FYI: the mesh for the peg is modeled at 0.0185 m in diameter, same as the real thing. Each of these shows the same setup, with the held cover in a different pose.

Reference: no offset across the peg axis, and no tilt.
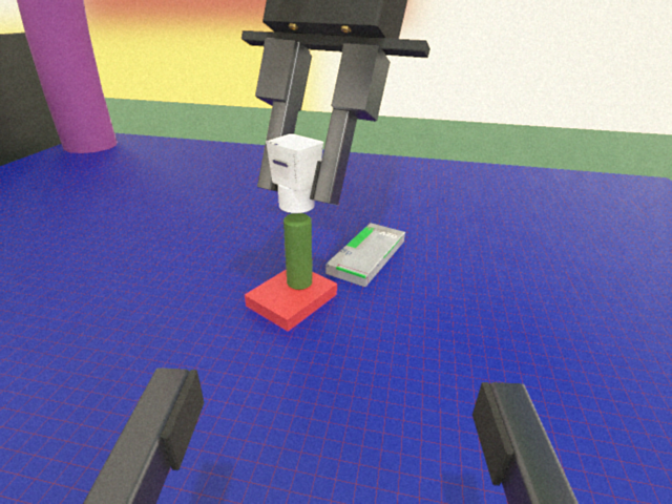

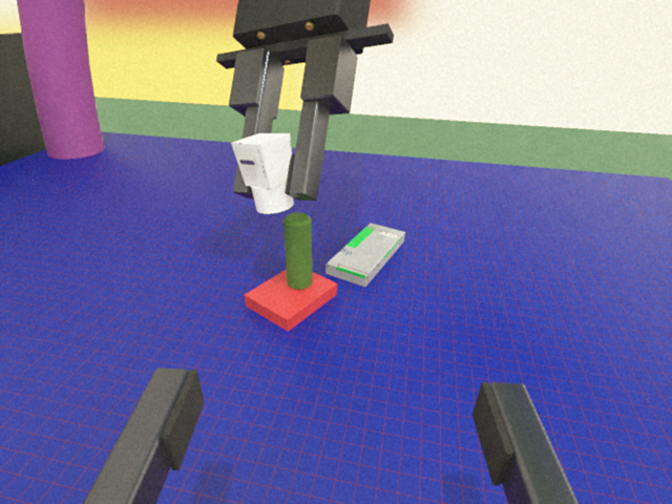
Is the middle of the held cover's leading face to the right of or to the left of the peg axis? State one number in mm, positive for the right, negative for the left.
-13
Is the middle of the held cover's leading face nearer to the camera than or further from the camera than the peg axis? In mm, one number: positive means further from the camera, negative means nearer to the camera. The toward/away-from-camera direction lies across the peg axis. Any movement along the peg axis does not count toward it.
-12
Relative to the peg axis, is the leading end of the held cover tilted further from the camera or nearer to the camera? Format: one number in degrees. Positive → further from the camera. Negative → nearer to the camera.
-6

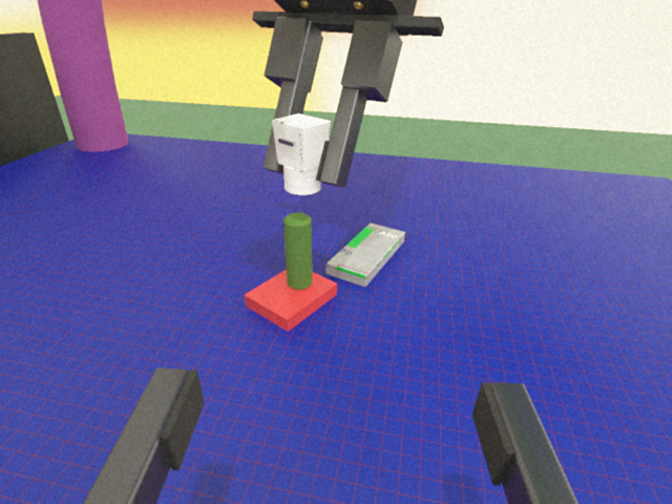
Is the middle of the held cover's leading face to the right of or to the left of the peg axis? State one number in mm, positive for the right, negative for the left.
4
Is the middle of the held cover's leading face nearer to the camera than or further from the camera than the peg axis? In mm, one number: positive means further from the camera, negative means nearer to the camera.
-1
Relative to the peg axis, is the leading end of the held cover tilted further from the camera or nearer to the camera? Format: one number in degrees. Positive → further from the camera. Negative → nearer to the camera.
0

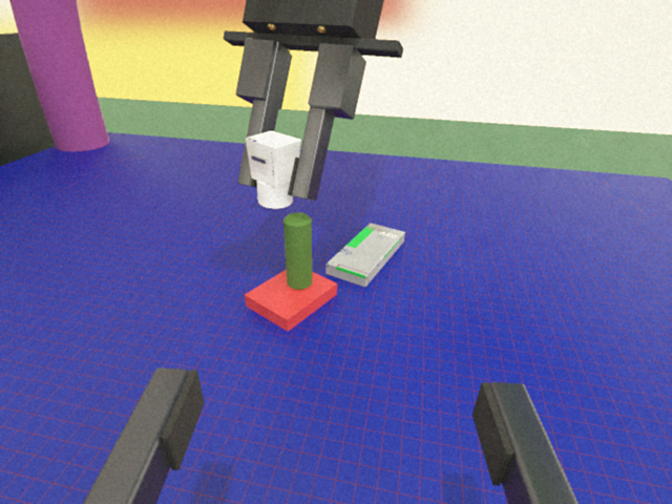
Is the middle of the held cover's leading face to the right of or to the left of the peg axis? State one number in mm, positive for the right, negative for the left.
-14
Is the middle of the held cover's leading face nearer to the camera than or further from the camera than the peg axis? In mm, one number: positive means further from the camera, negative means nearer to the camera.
9
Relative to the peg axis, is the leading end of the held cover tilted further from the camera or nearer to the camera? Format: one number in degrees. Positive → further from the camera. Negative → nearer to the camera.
1

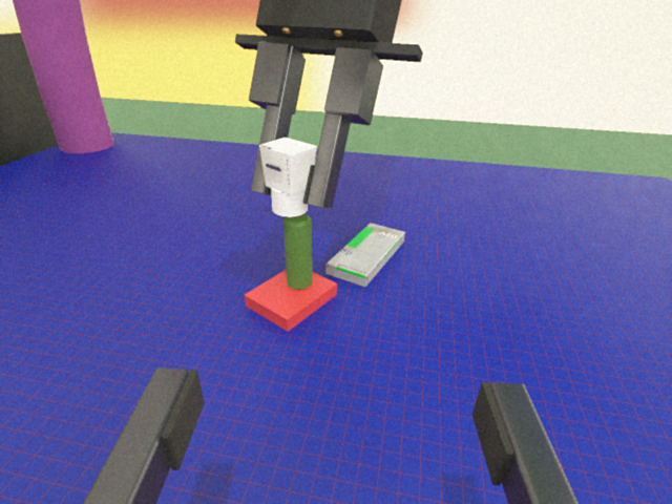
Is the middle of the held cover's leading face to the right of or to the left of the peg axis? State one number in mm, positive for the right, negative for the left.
-4
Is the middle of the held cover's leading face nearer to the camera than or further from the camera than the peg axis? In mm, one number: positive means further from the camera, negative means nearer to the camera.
-1
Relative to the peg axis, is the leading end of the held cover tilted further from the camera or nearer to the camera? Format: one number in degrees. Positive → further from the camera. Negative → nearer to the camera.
0

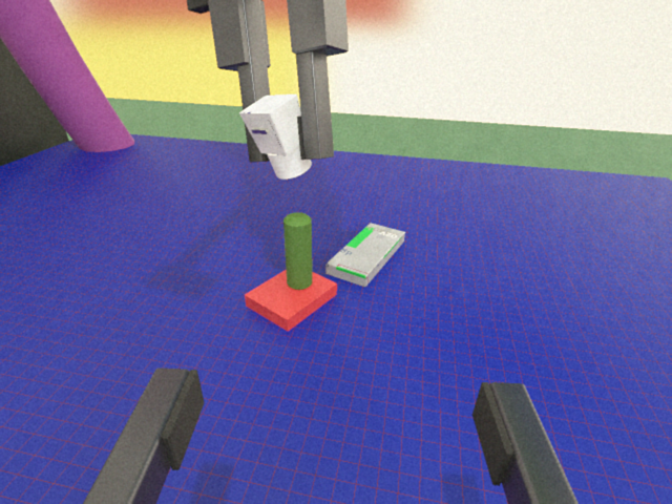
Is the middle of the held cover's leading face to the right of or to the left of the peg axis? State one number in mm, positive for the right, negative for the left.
-1
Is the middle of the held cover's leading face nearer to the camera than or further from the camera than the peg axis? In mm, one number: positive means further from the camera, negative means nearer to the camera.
-1
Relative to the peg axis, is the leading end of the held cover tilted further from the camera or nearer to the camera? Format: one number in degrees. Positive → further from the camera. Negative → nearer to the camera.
6

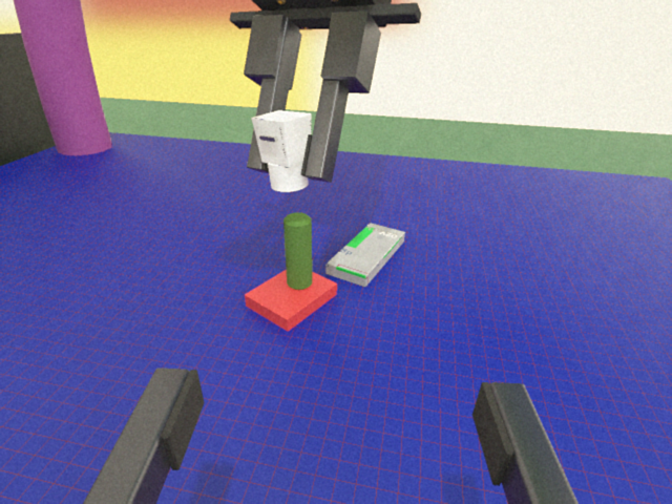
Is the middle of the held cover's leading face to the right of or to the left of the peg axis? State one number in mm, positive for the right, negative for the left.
-4
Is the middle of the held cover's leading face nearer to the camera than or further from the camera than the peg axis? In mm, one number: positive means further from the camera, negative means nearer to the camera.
-5
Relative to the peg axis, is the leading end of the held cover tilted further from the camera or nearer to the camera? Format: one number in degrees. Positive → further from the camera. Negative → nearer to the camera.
-3
